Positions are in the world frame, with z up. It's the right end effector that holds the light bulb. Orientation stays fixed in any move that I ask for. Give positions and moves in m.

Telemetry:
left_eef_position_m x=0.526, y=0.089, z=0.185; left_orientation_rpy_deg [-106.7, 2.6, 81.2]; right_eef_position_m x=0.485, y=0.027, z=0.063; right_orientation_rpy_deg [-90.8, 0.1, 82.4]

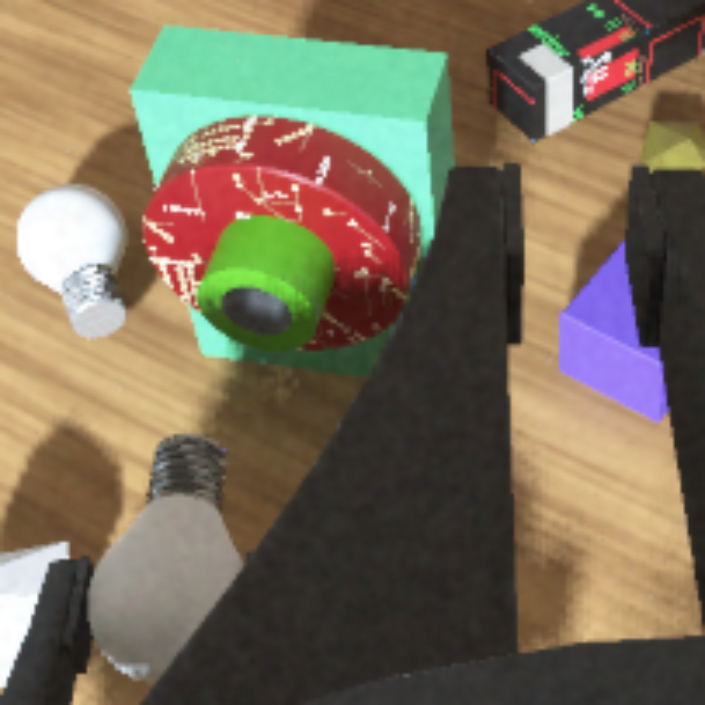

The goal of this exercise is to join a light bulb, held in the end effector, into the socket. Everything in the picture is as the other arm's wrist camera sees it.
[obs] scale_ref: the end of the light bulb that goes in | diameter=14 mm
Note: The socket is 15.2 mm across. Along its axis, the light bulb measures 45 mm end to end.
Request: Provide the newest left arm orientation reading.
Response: [-106.7, 2.6, 81.2]
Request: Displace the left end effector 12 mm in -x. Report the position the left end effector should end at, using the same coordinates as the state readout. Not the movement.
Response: x=0.514, y=0.089, z=0.185
